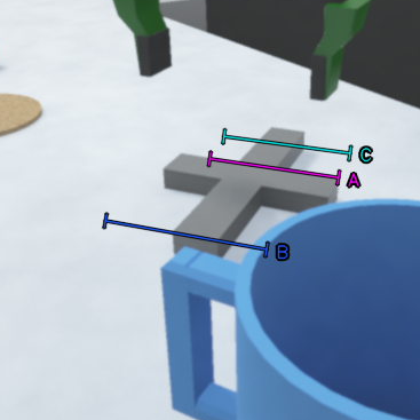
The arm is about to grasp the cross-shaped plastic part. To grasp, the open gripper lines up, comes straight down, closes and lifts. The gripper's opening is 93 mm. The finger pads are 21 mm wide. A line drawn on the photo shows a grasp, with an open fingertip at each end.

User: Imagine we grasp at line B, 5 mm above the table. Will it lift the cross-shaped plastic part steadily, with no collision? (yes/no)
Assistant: yes
